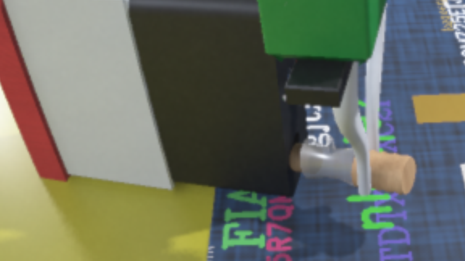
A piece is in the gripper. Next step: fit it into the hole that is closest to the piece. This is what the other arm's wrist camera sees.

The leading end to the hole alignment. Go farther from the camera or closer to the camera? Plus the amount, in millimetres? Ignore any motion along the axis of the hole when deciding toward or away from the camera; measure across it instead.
Unclear from this view: probably between 5.0 mm closer and 9.0 mm farther. A closer look or another angle would help.

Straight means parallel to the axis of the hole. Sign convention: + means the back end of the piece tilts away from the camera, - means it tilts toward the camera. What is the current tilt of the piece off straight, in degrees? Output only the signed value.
-17

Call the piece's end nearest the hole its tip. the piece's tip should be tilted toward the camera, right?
yes

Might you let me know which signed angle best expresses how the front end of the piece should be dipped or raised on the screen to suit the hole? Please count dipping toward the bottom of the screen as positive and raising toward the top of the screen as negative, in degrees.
+3°

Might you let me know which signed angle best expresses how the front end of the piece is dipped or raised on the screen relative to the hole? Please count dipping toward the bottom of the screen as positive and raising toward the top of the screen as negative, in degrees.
-3°

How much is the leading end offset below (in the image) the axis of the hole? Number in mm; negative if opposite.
3.9

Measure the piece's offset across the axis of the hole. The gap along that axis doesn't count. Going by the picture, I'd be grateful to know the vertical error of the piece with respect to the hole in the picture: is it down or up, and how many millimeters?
Down, 3.9 mm

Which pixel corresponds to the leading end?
(296, 156)

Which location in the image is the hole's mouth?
(296, 147)

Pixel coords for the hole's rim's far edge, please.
(299, 147)

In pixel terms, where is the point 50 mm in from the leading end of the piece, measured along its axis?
(407, 175)

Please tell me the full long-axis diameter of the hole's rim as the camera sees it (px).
32 px

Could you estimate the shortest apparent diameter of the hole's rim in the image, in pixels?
7 px

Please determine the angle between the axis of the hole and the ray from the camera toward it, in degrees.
77°

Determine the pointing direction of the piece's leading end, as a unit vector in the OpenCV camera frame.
[-0.89, -0.14, 0.43]

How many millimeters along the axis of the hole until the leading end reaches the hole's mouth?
1.9 mm

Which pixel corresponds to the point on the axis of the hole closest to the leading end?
(300, 147)

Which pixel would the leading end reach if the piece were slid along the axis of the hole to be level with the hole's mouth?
(292, 156)
